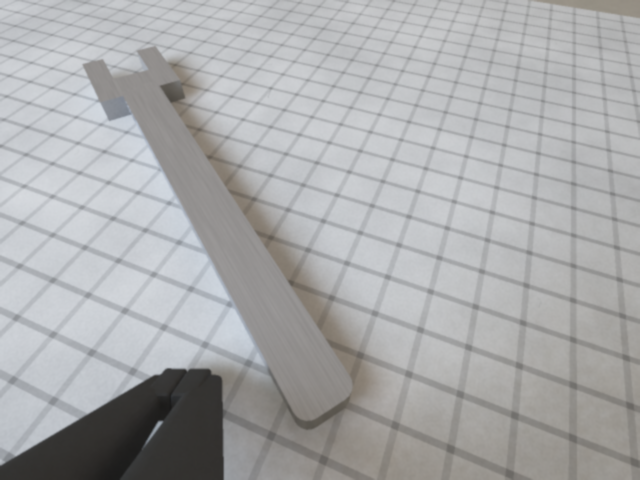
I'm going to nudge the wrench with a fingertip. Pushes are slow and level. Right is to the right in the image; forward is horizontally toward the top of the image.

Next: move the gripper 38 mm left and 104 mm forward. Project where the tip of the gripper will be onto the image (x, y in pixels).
(152, 147)

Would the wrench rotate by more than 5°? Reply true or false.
false
